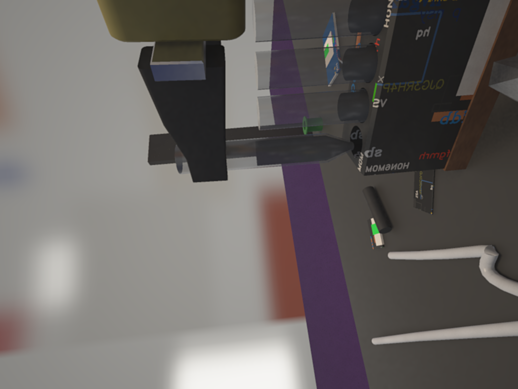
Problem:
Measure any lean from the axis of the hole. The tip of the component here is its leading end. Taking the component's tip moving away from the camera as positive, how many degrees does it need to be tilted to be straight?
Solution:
2°
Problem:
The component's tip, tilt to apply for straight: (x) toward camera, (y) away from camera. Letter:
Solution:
y
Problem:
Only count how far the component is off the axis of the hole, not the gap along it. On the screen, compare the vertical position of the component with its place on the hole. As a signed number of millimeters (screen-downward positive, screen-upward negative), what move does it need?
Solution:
-2.4 mm
